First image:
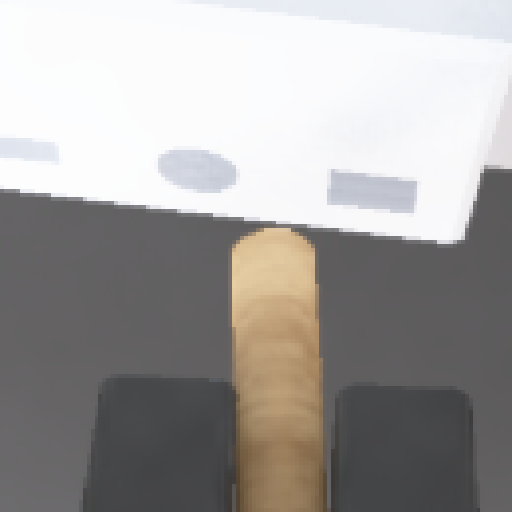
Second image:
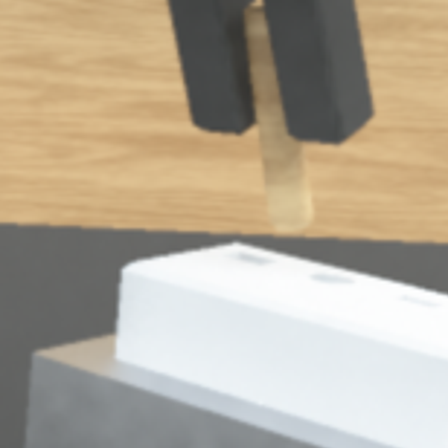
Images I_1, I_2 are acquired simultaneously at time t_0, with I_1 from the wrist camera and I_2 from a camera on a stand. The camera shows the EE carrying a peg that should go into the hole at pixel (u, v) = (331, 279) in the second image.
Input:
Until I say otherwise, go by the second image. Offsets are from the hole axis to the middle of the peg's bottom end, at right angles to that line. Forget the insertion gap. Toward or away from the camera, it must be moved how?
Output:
Toward the camera
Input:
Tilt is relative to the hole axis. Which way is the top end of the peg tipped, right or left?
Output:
It's tipped left.
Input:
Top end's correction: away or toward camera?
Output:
away
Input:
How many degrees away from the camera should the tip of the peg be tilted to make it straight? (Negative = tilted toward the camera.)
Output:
-3°
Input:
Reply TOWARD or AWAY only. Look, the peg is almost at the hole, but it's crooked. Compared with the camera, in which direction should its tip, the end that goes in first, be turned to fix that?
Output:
TOWARD
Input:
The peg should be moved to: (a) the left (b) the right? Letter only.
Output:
b
